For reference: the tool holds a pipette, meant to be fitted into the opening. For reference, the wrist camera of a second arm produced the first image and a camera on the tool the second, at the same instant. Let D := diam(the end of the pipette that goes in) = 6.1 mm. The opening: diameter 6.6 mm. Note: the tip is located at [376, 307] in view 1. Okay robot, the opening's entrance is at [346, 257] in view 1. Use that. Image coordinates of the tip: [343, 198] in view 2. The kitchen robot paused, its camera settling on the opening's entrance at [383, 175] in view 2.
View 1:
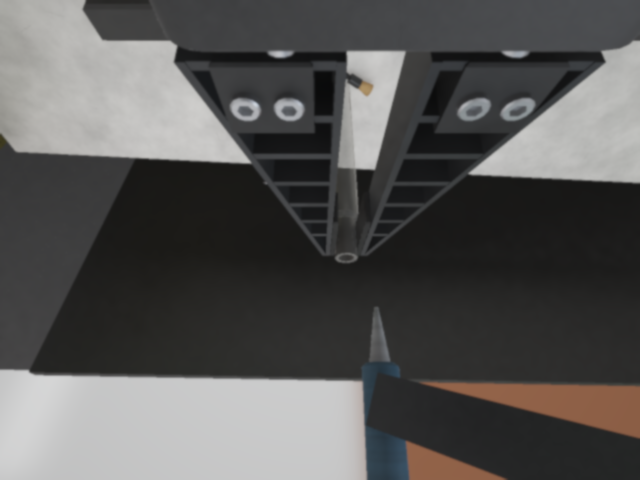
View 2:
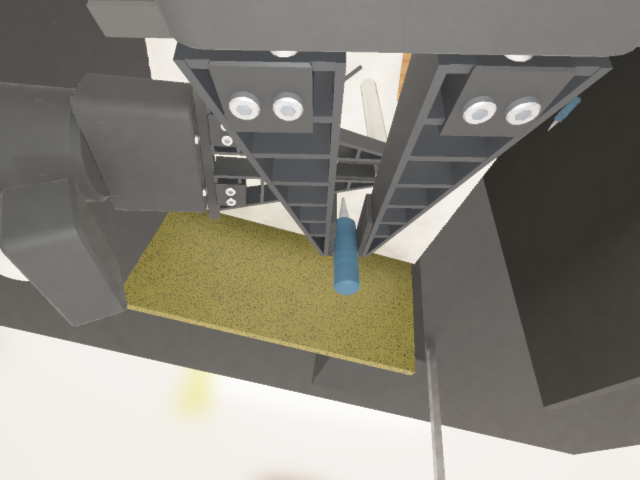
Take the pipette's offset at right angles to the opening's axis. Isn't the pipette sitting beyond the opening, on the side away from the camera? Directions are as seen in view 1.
No
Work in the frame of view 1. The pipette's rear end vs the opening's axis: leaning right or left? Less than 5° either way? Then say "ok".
ok
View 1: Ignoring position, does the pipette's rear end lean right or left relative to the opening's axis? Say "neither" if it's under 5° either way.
neither
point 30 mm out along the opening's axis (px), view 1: [349, 328]
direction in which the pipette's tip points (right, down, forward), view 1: [0.01, -0.88, 0.48]
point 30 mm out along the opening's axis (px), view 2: [390, 213]
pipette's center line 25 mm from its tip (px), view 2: [344, 237]
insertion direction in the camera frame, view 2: [0.01, -0.77, 0.63]
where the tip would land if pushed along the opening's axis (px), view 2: [341, 160]
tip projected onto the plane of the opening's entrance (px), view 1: [369, 225]
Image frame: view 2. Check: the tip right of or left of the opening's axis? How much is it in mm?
22.7 mm left
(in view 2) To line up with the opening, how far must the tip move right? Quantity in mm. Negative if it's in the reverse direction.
22.7
